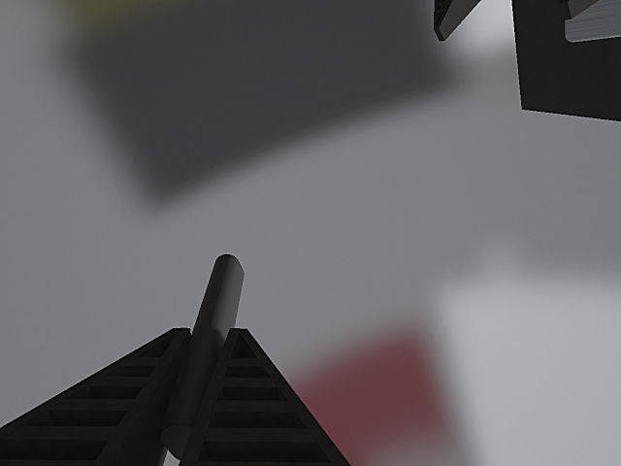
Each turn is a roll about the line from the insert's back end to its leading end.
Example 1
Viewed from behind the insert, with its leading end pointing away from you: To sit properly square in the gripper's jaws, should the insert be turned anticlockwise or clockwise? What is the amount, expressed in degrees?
21 degrees clockwise
